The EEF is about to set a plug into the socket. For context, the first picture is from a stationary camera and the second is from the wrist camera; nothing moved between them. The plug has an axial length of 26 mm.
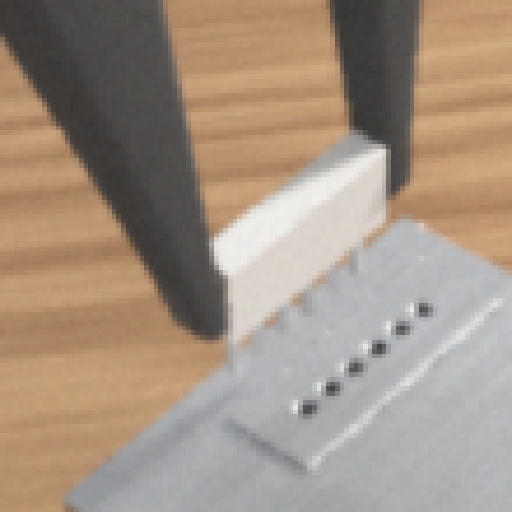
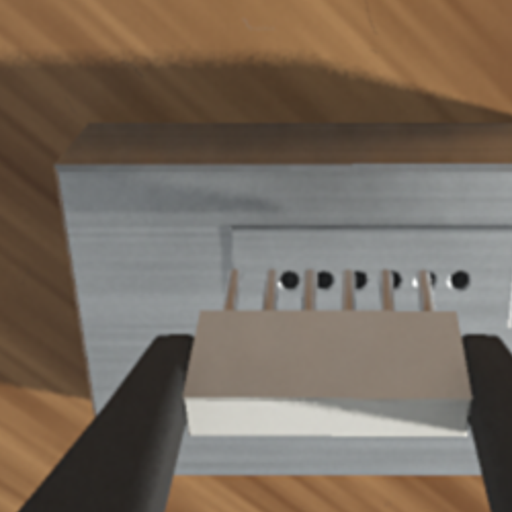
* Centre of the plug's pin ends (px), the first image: (295, 320)
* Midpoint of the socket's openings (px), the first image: (365, 357)
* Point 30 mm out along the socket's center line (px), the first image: (340, 204)
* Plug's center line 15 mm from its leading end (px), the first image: (294, 253)
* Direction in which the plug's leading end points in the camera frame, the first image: [-0.07, 0.58, 0.81]
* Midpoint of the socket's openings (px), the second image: (374, 281)
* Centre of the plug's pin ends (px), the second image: (328, 275)
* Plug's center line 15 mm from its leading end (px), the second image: (328, 350)
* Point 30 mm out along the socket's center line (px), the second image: (387, 402)
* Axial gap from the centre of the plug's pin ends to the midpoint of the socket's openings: 9.4 mm
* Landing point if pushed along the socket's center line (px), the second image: (328, 244)
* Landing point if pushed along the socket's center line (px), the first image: (304, 366)
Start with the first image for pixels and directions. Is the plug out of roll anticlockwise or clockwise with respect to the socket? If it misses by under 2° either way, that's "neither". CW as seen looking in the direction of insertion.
neither
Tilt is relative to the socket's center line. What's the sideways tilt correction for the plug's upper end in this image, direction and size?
Left, 6°
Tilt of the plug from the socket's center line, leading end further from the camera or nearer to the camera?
Further
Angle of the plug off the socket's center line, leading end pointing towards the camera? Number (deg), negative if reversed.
-8
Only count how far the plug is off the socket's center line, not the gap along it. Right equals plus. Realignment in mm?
9.1 mm
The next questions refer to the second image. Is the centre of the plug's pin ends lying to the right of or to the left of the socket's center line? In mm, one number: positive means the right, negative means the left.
-6.4
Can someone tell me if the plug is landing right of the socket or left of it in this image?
It's landing left of it.
